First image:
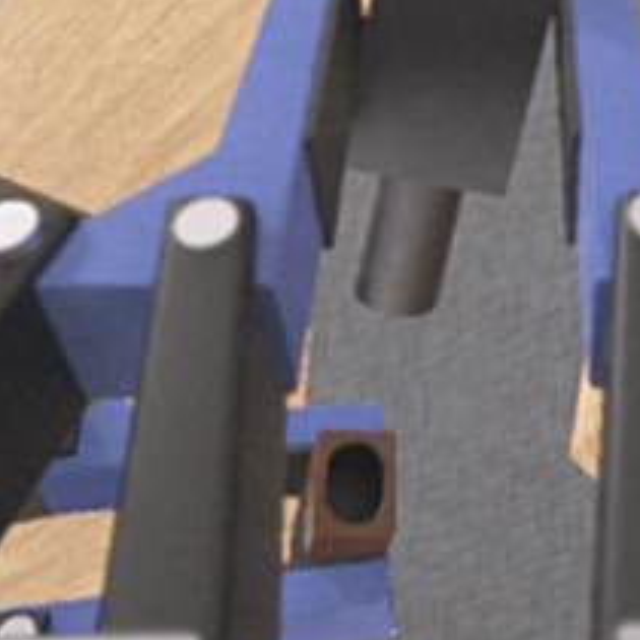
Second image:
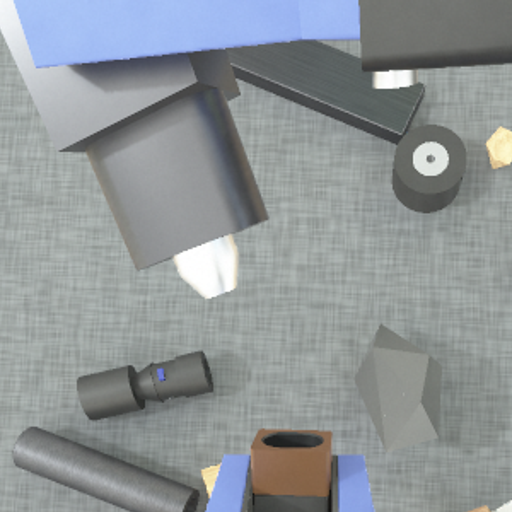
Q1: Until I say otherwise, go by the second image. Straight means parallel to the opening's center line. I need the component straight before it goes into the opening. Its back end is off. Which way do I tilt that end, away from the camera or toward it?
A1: Toward the camera.
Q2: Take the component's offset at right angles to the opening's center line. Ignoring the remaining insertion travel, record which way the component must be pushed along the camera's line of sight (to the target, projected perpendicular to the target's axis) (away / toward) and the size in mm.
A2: Toward, 2.0 mm
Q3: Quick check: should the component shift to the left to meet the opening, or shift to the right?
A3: It should shift to the right.
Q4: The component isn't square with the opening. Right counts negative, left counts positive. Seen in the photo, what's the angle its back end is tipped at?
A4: 20°
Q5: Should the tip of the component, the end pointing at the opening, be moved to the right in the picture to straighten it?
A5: No
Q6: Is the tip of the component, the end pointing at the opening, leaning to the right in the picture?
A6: Yes
